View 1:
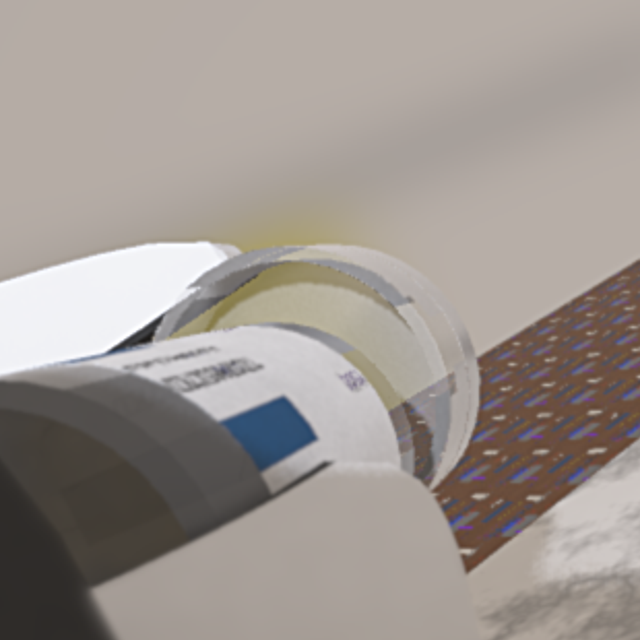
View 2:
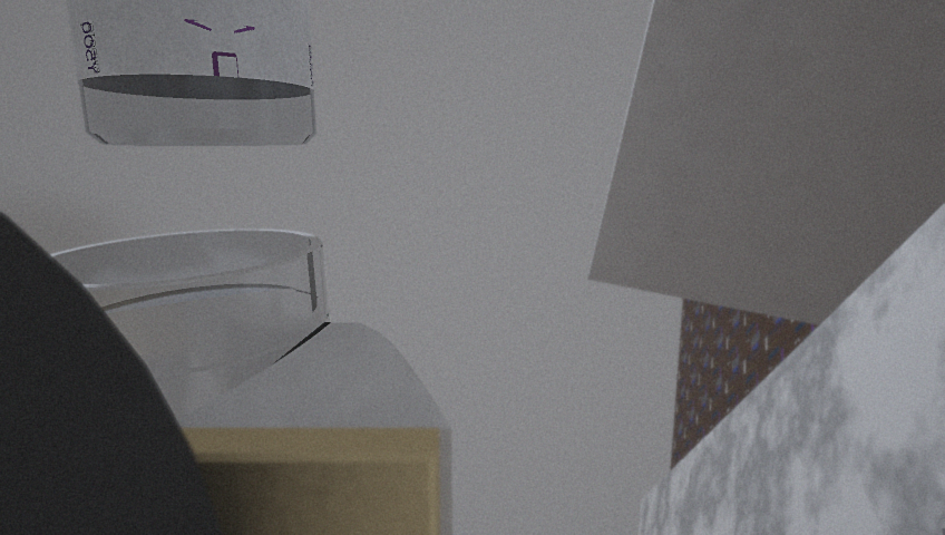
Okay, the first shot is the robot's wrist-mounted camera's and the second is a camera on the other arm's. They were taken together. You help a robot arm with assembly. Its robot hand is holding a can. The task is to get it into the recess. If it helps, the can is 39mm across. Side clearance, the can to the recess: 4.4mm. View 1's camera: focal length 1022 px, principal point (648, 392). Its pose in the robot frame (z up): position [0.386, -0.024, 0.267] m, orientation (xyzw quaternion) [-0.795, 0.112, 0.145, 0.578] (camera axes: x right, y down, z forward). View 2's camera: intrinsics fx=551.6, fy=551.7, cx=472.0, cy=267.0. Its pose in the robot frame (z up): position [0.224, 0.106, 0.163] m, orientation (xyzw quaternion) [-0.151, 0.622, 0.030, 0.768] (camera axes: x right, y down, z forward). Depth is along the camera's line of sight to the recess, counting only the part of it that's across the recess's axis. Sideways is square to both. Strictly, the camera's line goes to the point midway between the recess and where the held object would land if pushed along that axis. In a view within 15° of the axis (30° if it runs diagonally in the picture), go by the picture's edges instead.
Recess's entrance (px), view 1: (295, 404)
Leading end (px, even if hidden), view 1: (287, 451)
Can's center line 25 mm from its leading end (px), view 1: (214, 491)
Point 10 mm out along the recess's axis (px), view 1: (271, 414)
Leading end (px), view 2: (211, 144)
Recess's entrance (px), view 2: (182, 251)
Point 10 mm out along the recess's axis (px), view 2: (175, 199)
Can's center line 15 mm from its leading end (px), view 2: (202, 61)
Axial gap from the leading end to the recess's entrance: 19.9 mm
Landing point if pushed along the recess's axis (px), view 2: (224, 247)
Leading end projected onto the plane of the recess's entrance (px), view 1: (334, 426)
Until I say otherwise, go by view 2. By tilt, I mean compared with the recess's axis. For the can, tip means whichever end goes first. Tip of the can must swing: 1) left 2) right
2
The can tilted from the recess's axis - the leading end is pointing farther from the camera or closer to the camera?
Closer
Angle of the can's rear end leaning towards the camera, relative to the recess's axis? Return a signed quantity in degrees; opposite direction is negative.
-2
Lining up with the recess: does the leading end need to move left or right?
Left
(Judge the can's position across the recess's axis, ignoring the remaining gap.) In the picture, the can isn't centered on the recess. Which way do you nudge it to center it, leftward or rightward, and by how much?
Leftward, 7.4 mm
